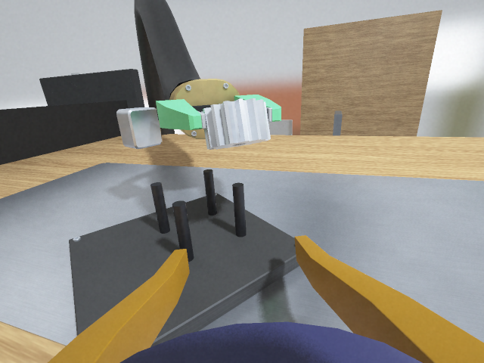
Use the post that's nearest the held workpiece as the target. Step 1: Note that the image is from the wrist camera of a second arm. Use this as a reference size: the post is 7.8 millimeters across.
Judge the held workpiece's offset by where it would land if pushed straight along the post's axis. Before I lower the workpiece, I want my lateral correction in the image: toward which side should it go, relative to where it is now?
The left.

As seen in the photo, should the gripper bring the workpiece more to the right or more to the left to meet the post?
It should bring it more to the left.

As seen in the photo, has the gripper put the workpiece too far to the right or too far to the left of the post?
It has put it too far to the right.

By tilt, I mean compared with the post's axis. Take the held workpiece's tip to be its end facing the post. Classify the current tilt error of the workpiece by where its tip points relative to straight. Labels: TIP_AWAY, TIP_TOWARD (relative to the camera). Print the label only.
TIP_TOWARD

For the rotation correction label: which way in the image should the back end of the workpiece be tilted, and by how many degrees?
Right, 5°

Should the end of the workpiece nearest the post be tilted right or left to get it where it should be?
left
